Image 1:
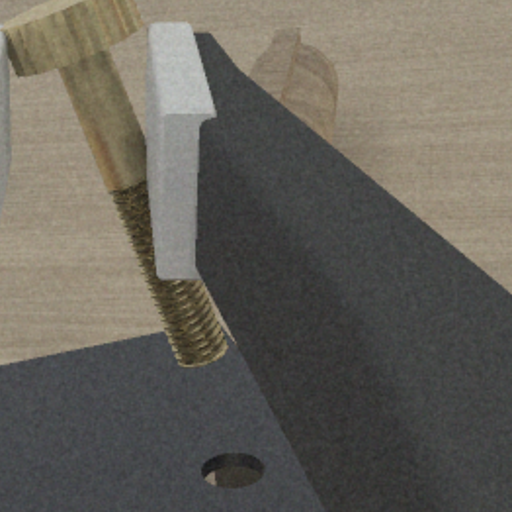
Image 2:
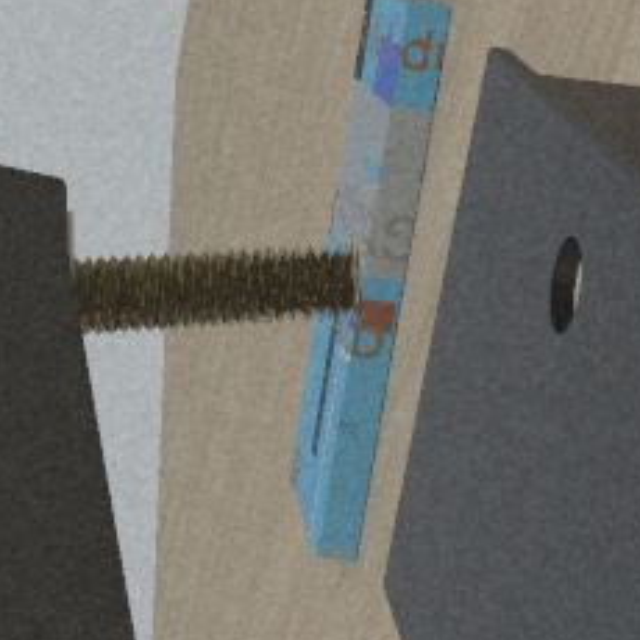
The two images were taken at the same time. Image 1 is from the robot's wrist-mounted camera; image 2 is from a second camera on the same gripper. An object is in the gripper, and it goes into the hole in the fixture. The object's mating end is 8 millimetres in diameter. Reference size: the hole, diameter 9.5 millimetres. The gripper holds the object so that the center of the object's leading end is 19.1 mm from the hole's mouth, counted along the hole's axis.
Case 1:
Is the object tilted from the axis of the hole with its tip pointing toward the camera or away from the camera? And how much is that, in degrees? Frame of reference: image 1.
Toward, 4°
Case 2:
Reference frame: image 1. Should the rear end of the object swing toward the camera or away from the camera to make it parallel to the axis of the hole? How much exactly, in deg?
Toward, 4°
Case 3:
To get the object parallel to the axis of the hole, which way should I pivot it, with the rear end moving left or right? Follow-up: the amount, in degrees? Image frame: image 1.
Right, 14°
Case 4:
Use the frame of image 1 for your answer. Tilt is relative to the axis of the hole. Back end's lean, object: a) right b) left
b
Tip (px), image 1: x=203, y=355
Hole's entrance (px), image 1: x=232, y=470
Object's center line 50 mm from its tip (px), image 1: x=76, y=41
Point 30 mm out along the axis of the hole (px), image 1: x=212, y=288
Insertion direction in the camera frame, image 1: [0.16, 0.95, 0.28]
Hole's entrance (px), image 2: x=565, y=285
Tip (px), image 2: x=360, y=280
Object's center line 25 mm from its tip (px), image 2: x=103, y=295
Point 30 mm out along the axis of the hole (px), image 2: x=252, y=249
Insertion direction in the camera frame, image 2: [0.99, 0.11, 0.01]
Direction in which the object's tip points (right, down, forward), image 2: [0.98, -0.05, -0.19]
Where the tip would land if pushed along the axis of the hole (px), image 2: x=557, y=302
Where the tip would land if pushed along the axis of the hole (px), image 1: x=216, y=469
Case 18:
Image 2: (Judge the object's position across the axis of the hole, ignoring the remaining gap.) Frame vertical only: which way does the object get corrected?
Toward the top
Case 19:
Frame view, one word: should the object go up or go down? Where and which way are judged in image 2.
up
